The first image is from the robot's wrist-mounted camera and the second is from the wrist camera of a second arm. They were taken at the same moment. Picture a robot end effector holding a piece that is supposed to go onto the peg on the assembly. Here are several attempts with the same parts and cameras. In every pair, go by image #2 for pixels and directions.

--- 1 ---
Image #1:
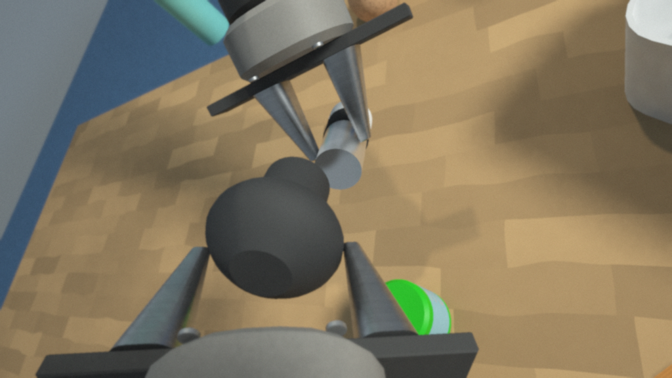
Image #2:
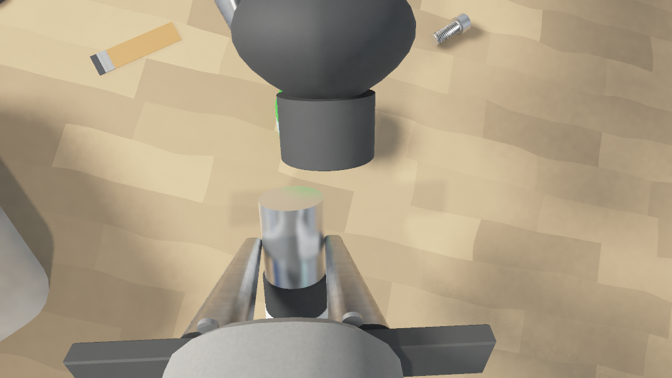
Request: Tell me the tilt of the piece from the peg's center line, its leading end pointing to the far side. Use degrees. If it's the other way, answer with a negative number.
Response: 1
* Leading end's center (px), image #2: (327, 156)
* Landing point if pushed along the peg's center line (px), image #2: (328, 206)
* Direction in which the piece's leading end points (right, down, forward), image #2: [0.02, 0.93, 0.38]

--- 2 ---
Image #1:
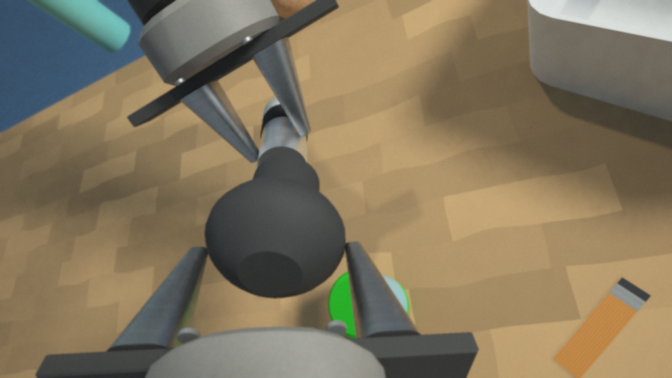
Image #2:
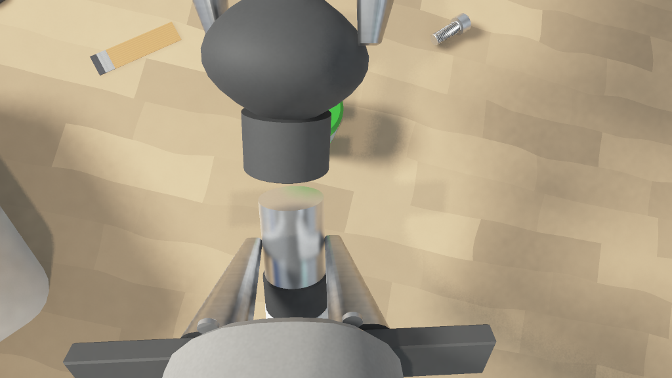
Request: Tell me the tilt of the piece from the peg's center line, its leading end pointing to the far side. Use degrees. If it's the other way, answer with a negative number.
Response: 3
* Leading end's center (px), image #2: (286, 167)
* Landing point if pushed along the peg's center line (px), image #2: (288, 195)
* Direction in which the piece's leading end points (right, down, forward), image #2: [-0.05, 0.91, 0.40]

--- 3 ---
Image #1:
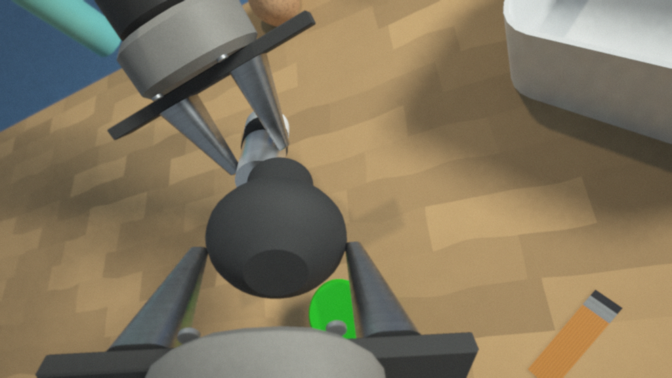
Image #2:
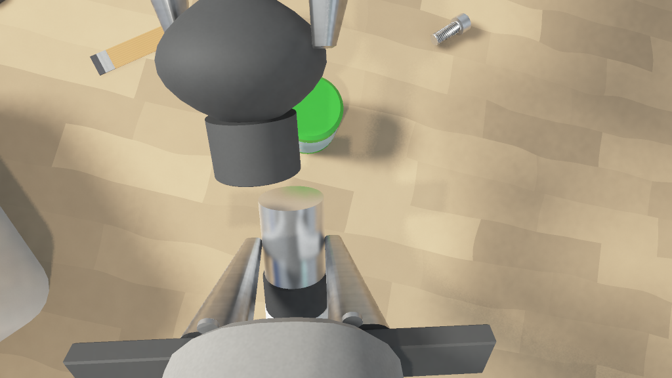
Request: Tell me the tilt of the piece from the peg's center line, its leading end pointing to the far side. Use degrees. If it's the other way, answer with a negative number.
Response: 2
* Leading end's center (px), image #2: (258, 171)
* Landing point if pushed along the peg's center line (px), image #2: (260, 196)
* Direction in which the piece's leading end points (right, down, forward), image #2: [0.04, 0.92, 0.39]
